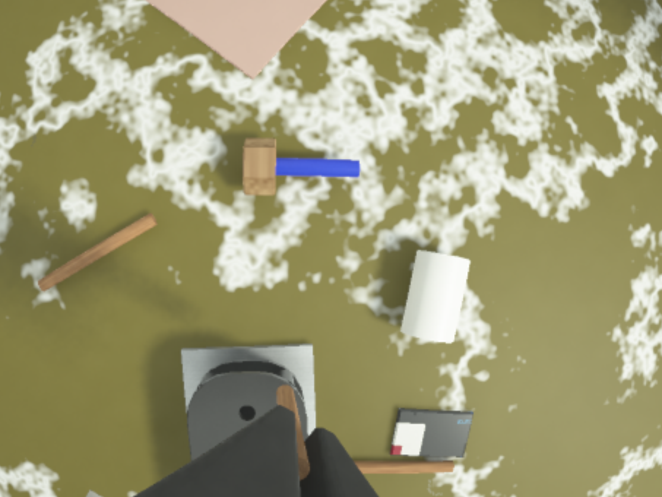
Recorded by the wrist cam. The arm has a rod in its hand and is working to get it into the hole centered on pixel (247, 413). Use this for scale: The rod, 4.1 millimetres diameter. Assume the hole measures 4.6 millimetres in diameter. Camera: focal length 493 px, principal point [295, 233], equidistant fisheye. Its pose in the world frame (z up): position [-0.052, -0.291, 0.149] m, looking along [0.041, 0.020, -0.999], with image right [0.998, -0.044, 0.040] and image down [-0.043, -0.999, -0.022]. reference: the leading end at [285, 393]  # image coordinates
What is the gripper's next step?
Move the rod 9.2 mm to the left and 11.2 mm away from the viewer. Then push it straight in.

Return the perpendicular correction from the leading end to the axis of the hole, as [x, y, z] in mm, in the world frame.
[-10.5, -10.0, 0.0]

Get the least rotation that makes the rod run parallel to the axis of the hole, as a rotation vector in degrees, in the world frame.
[2, -1, 0]

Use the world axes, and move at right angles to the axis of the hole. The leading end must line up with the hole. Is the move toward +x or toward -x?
-x

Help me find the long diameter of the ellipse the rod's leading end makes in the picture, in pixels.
17 px

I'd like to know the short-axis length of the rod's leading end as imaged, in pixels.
16 px

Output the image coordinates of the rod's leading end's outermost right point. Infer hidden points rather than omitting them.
[293, 393]

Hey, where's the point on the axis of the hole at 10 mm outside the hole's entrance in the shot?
[245, 426]

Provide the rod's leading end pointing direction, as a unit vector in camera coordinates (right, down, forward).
[-0.06, 0.05, 1.00]

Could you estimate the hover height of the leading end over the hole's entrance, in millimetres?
14.9 mm

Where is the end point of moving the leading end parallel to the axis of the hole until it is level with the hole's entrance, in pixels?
[284, 376]
